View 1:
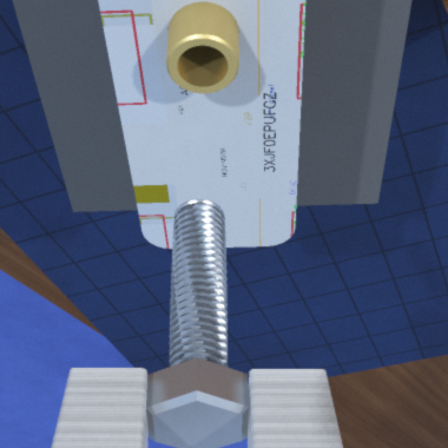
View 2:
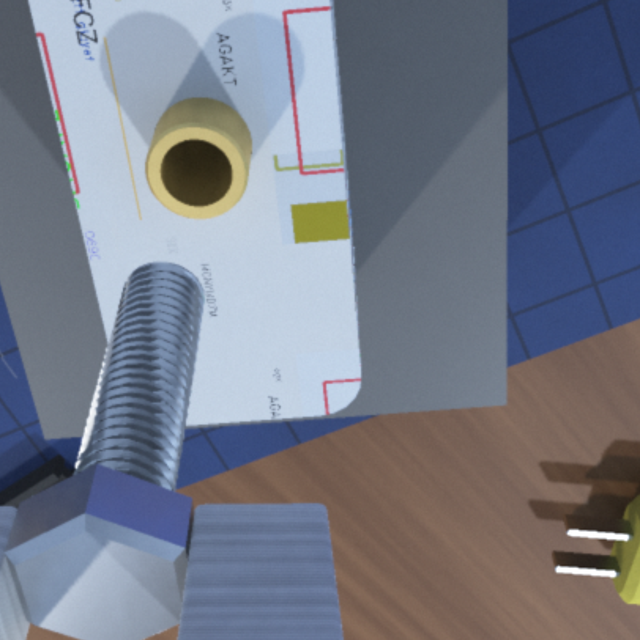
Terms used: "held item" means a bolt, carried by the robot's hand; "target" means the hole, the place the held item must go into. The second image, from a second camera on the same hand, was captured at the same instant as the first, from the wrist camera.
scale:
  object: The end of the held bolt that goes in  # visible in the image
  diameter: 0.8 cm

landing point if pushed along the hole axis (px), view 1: (202, 73)
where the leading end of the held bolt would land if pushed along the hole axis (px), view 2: (195, 161)
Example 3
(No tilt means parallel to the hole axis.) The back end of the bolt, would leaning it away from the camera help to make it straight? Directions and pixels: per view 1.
Yes
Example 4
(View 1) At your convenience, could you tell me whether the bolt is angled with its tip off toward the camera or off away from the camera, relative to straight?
Away
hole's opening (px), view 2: (196, 173)
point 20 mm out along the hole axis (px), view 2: (179, 249)
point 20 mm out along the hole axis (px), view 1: (200, 150)
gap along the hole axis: 32.5 mm
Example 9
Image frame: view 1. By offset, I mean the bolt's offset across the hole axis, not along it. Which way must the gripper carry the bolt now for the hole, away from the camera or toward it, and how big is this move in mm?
Toward the camera, 1.5 mm.
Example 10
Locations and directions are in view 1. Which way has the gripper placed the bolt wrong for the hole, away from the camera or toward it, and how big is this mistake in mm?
Away from the camera, 1.5 mm.
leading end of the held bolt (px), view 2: (164, 294)
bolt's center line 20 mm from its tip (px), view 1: (198, 319)
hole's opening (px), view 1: (202, 66)
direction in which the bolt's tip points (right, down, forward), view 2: [0.01, -0.63, 0.78]
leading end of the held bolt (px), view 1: (199, 216)
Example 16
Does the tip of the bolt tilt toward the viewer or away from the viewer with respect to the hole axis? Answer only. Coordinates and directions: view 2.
toward
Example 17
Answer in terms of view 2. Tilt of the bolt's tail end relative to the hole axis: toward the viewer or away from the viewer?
away
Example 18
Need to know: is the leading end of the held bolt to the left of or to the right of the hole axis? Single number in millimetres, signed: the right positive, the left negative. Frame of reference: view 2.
-0.5
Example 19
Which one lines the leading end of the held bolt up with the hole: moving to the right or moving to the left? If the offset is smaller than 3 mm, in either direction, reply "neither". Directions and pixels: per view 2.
neither
